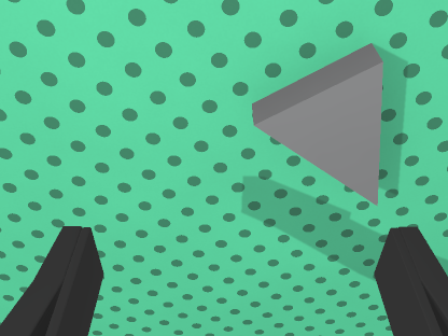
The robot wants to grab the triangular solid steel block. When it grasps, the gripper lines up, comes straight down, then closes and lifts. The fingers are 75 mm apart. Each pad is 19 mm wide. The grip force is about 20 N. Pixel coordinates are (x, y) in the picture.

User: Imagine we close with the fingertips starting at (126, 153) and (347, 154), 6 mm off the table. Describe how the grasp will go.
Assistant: A finger hits the triangular solid steel block on the way in.
